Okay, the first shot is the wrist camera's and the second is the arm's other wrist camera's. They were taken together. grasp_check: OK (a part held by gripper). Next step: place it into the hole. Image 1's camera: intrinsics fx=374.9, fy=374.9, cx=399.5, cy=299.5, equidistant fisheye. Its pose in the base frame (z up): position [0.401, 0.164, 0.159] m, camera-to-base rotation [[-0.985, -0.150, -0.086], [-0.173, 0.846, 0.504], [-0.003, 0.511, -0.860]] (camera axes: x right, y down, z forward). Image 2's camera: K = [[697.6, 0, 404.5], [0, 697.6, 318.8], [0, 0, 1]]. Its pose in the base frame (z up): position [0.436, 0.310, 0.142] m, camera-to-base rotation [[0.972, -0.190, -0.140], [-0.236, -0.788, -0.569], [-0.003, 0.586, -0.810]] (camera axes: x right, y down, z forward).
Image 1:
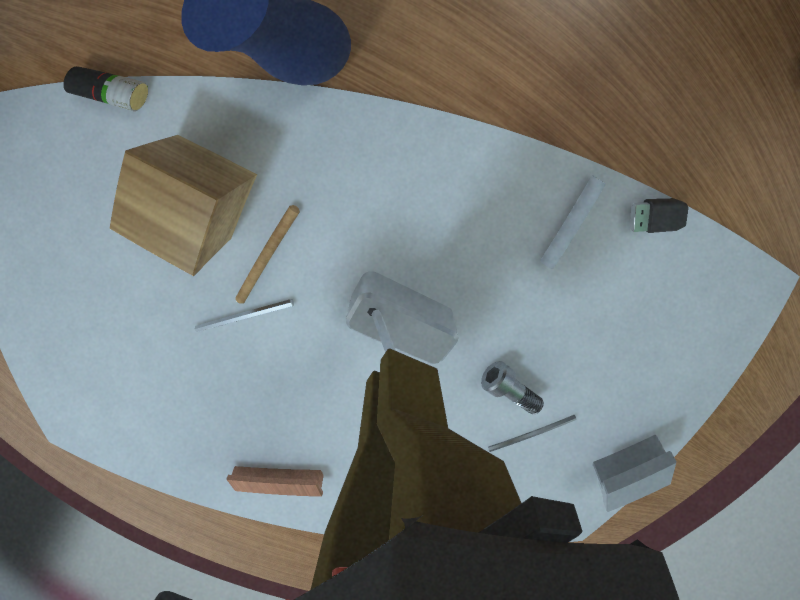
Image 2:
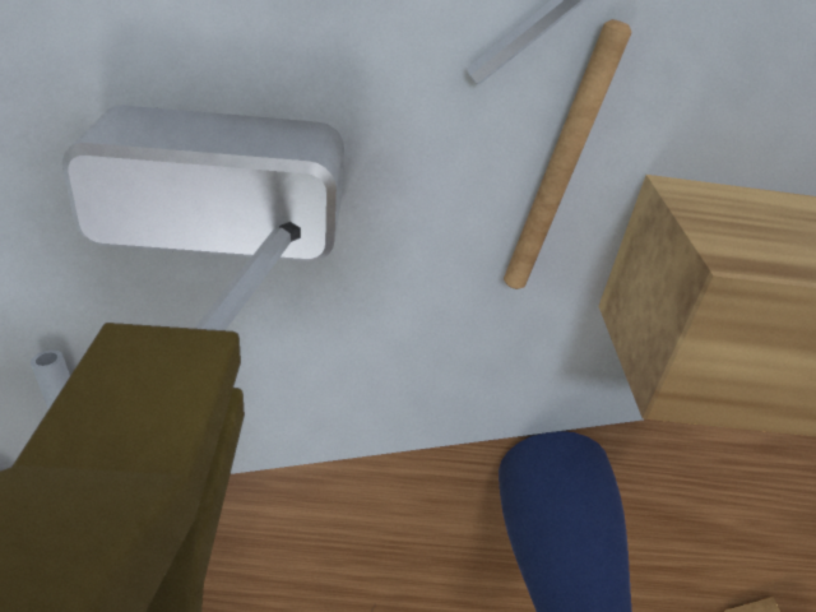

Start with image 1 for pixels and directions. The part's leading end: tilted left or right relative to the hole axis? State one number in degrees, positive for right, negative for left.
-15.7
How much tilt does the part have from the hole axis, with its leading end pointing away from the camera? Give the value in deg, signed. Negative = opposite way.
-1.3
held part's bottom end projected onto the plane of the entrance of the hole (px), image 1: (376, 312)
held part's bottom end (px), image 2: (282, 235)
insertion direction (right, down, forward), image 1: [0.00, -0.51, 0.86]
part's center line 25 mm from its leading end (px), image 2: (222, 313)
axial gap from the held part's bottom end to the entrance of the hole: 1 mm
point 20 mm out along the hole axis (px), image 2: (274, 288)
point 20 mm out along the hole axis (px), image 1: (369, 339)
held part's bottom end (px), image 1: (376, 313)
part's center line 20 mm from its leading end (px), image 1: (387, 342)
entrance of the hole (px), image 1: (372, 312)
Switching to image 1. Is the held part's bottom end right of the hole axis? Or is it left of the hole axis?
right
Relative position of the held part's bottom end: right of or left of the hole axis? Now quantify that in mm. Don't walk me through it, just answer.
right, 2 mm
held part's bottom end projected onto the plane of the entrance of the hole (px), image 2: (282, 234)
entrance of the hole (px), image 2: (290, 232)
